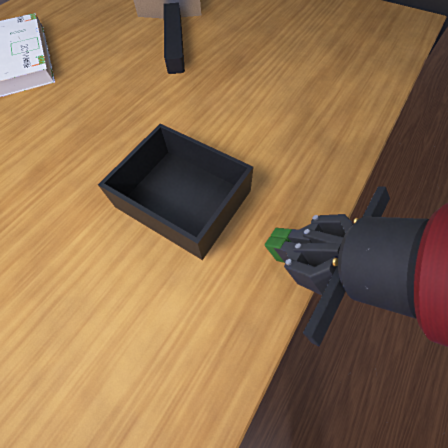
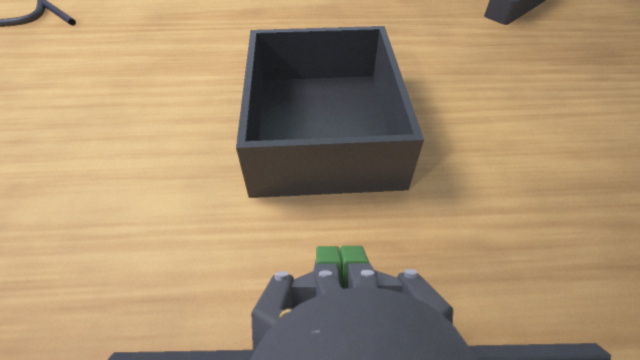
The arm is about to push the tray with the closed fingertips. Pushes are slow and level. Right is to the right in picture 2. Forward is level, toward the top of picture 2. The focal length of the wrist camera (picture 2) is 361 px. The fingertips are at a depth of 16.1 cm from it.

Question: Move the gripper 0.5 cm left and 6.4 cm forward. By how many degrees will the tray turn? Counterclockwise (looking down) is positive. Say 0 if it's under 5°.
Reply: 0

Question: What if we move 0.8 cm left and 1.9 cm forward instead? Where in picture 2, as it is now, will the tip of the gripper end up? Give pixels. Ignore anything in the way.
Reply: (320, 233)
